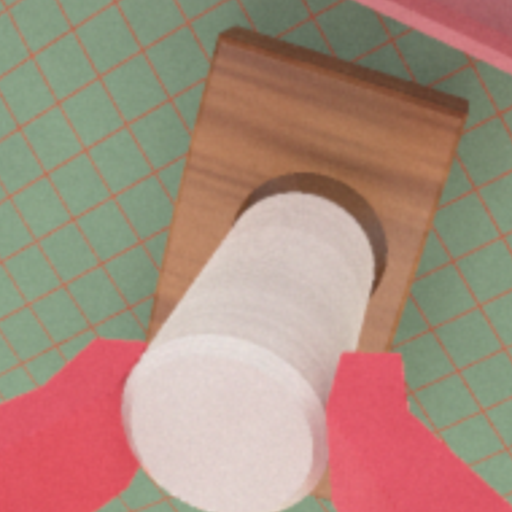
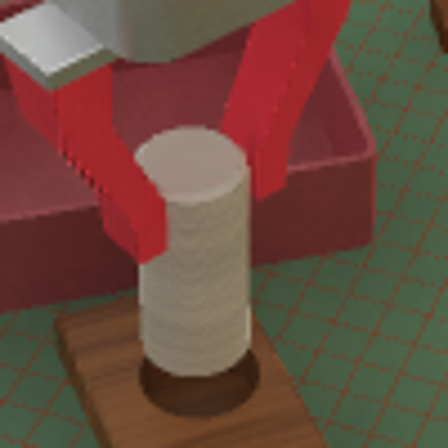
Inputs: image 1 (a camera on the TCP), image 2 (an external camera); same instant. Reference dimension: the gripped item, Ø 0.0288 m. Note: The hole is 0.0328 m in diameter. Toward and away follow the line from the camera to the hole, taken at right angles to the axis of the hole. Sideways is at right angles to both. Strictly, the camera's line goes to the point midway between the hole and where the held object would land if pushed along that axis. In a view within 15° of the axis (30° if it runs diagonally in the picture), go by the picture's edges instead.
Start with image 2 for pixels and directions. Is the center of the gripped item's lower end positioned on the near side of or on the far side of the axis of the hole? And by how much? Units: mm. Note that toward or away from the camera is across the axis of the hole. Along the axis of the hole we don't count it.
far side, 1.5 mm

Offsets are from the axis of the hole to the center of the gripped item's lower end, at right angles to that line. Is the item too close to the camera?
No.
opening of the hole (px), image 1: (307, 249)
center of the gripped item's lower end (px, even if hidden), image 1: (301, 260)
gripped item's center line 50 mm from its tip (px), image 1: (244, 385)
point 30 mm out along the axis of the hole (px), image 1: (280, 309)
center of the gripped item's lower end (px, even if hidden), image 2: (196, 343)
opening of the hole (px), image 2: (199, 374)
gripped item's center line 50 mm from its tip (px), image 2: (191, 203)
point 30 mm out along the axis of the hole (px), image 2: (196, 293)
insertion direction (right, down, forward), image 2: [-0.01, 0.78, 0.63]
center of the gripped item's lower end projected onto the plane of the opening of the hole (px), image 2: (197, 370)
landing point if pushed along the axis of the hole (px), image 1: (309, 242)

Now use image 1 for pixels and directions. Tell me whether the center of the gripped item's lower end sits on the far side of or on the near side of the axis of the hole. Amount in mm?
near side, 1.5 mm
